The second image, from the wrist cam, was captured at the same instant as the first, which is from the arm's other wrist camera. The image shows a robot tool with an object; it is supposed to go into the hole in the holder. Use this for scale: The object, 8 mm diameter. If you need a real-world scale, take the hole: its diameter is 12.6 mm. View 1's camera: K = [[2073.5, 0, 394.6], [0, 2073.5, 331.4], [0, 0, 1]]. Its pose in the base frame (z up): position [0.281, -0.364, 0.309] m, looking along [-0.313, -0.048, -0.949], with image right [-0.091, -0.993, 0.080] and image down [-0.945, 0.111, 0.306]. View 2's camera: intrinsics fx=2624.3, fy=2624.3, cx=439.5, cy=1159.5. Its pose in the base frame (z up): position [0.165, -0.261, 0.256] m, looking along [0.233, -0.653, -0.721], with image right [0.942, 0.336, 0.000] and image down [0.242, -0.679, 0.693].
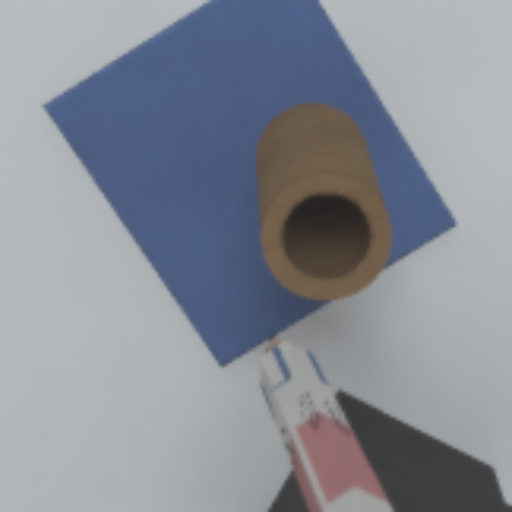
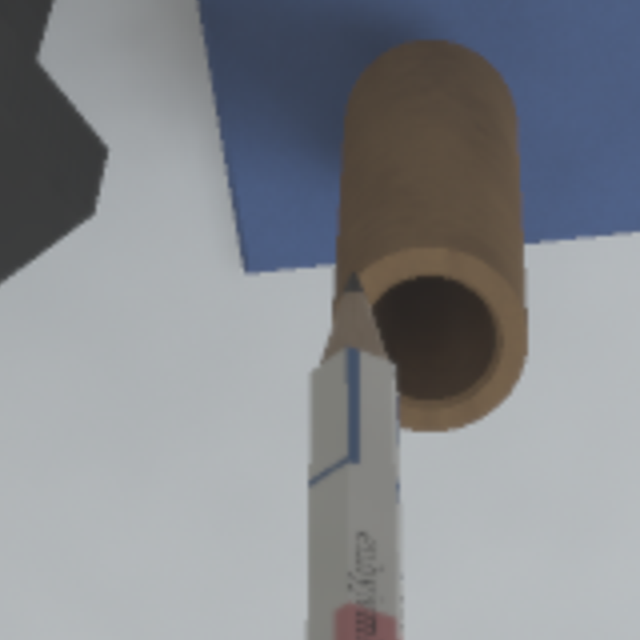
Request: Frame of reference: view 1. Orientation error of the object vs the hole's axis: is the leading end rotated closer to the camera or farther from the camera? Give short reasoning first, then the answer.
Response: If it were straight, the object would be seen about 18° from end-on
It's seen about 15° from end-on
Its back end leans 18 - 15 = 3° closer to the camera, so its leading end points farther from the camera
=> Farther

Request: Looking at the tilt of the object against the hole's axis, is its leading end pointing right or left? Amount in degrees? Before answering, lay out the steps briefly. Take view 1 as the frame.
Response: Leading end at (272, 339)
50 mm back along its center line: (320, 444)
If it were straight, that would be at (282, 473)
The difference has a component of 40.7 px right
At about 8.72 px/mm, that's 40.7 / 8.72 = 4.7 mm
Its back end leans asin(4.7 / 50) = 5° that way, so its leading end points left
=> Left, 5°

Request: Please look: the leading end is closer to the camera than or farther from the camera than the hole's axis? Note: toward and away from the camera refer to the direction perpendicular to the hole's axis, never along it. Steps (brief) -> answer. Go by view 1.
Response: View 1: leading end at (272, 339), hole at (326, 237)
View 2: leading end at (353, 276), hole at (429, 342)
Let g be the gap along the axis, d the offset away from view 1's camera, and s the offset to the right in view 1
s ≈ -9.3 mm
In view 1 it looks 12.3 mm out along the axis: 0.27 g + 0.96 d + 0.06 s = 12.3
In view 2 it looks -5.4 mm out along the axis: 0.45 g - 0.28 d + 0.85 s = -5.4
Solving: g = 11.8 mm, d = 10.1 mm
=> Farther
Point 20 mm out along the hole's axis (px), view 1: (334, 277)
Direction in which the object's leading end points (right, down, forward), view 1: [-0.17, -0.24, 0.96]
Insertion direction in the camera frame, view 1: [-0.08, -0.31, 0.95]
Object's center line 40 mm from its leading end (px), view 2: (355, 559)
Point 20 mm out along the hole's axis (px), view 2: (428, 448)
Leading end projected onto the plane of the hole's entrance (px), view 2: (357, 217)
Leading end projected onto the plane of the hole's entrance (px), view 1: (270, 313)
